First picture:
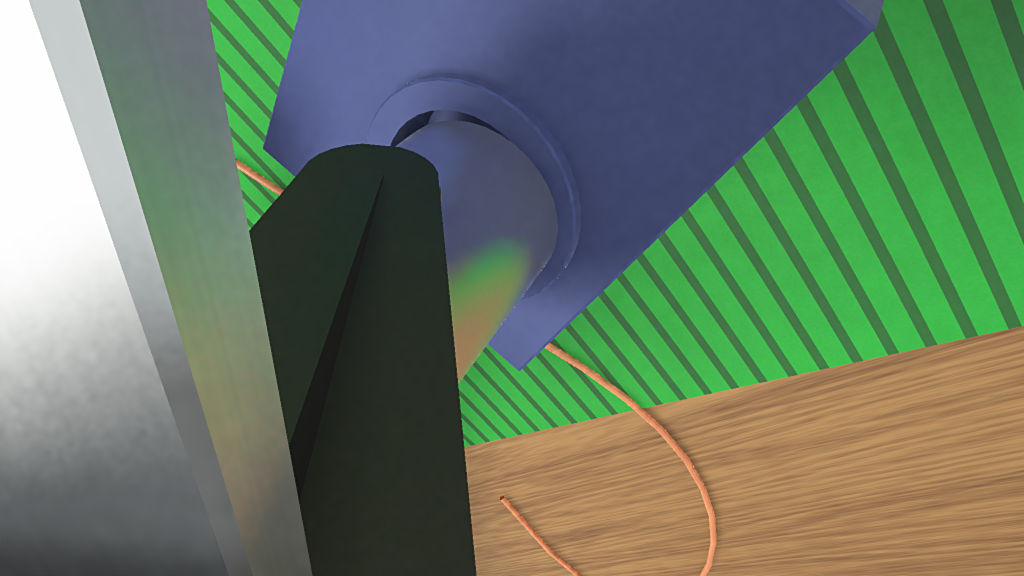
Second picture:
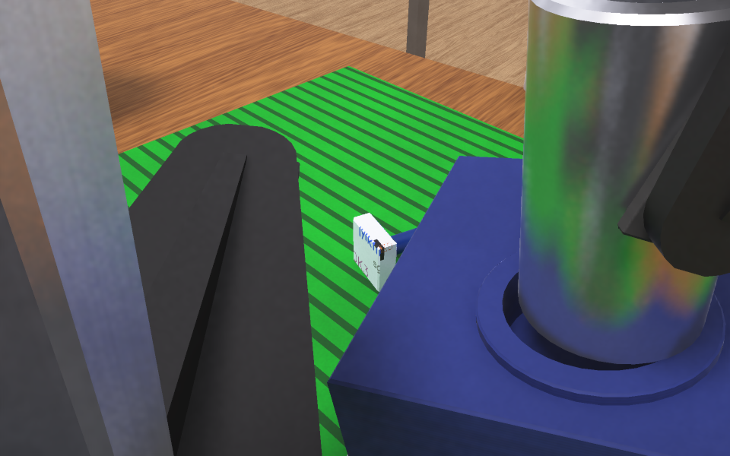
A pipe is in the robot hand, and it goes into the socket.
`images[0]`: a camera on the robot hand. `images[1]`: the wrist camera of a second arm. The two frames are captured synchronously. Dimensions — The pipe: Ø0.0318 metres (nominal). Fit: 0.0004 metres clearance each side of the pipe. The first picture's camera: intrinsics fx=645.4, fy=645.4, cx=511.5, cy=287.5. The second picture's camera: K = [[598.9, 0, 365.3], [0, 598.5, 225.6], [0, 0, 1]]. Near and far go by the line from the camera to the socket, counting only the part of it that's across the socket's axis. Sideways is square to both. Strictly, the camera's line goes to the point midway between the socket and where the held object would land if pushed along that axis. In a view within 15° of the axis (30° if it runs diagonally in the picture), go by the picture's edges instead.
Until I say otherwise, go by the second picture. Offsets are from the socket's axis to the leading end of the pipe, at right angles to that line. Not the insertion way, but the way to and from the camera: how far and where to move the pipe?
1.0 mm closer to the camera
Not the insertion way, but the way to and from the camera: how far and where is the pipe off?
1.0 mm too far from the camera
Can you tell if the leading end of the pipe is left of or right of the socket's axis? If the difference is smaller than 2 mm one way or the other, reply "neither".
right
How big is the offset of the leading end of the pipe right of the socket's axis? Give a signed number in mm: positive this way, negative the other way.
2.5
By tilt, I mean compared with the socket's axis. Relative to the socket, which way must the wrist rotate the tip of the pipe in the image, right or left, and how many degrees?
Right, 3 degrees
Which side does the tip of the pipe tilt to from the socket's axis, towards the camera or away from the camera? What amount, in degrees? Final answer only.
1° away
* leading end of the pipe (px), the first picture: (472,208)
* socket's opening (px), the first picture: (462,201)
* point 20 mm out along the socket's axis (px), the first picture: (394,257)
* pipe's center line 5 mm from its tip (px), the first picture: (458,223)
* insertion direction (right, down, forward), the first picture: [0.47, -0.53, 0.71]
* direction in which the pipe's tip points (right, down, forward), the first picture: [0.43, -0.57, 0.70]
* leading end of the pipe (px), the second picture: (607,297)
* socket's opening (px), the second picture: (592,303)
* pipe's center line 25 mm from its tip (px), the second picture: (625,181)
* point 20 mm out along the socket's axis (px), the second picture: (597,213)
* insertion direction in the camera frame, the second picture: [0.16, 0.82, 0.54]
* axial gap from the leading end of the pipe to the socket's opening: 1.0 mm
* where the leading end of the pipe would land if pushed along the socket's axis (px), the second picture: (607,301)
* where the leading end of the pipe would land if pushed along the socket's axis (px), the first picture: (475,206)
